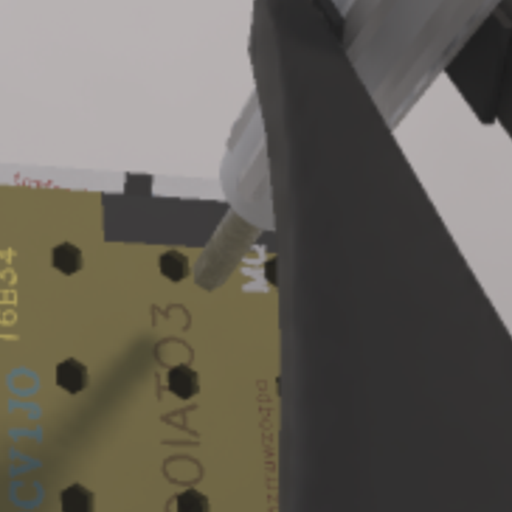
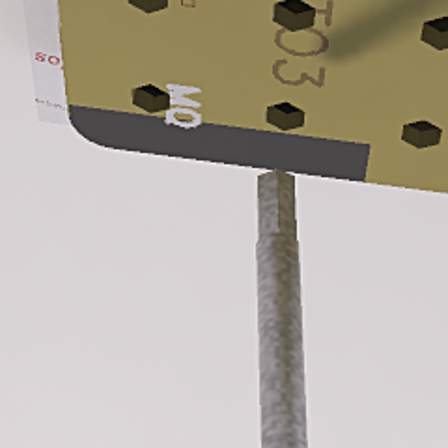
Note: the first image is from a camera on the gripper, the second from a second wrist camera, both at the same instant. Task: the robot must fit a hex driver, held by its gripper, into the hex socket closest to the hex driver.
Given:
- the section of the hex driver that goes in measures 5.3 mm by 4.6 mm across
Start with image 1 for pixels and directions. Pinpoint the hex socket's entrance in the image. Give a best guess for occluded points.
(174, 265)

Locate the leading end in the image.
(208, 275)

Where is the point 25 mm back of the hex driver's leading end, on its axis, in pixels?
(242, 224)

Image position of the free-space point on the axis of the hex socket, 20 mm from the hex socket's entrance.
(218, 228)

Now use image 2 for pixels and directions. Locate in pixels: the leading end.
(275, 180)

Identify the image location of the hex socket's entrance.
(285, 116)

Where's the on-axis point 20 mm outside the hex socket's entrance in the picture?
(263, 237)

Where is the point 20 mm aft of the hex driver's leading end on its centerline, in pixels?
(279, 314)

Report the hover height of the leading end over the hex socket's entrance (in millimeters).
16

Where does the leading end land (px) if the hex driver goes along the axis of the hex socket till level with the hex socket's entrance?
(292, 85)

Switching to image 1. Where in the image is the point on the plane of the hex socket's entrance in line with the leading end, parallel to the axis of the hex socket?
(174, 302)

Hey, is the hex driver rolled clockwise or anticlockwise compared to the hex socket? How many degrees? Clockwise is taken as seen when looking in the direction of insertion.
0°

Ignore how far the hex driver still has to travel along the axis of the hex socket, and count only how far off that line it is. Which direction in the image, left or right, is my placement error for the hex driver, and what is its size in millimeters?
Left, 1 mm

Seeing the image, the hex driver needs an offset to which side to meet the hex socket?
The right

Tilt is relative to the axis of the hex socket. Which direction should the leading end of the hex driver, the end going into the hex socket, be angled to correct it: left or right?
left

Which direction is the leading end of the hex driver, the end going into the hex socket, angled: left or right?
right

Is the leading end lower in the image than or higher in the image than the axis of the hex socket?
lower

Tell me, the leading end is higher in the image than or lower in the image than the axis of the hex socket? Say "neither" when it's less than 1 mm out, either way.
lower
